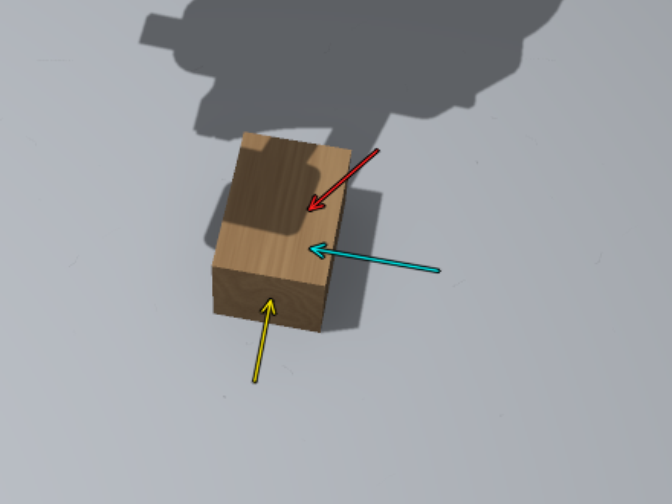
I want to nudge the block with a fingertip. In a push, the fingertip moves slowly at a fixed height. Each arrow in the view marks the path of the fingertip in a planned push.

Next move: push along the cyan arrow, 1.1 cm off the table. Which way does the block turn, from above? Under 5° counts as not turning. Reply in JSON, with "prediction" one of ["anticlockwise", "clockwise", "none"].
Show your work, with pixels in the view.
The push goes from (438, 270) to (311, 248).
In the view, it goes mostly left.
The center of mass is at (282, 232). Projected to the push's height, it's at (281, 243).
The push's line passes through the center of mass.
Pushing left, through the center of mass, slides it with almost no turn.
Answer: {"prediction": "none"}
